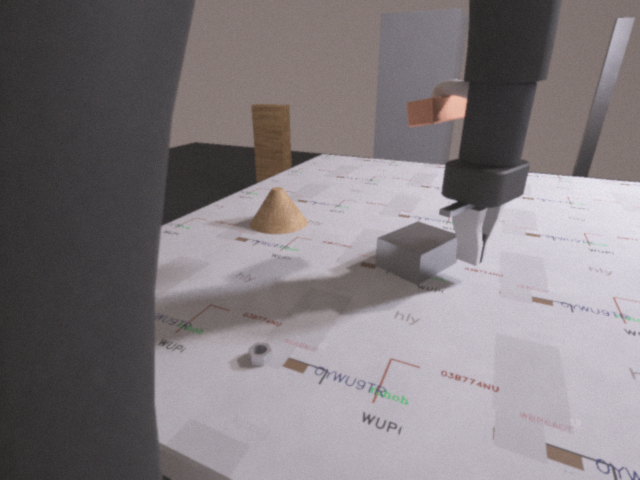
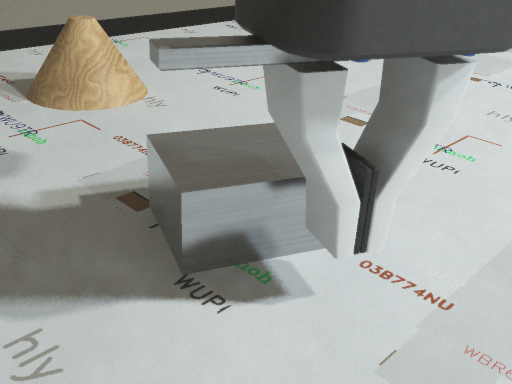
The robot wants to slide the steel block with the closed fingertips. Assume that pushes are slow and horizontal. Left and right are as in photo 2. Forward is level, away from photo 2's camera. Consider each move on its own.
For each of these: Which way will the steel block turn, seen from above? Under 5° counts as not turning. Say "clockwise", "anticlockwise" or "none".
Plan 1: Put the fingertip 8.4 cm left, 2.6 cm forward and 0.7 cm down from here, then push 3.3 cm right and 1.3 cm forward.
none
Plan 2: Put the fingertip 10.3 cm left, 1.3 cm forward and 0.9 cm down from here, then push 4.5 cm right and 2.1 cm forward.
none
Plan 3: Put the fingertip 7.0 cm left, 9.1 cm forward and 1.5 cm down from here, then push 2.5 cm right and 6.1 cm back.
anticlockwise
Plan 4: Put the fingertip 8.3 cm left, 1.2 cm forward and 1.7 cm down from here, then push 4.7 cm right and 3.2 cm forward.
none
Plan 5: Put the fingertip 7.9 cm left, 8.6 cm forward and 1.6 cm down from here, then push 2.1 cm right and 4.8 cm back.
anticlockwise
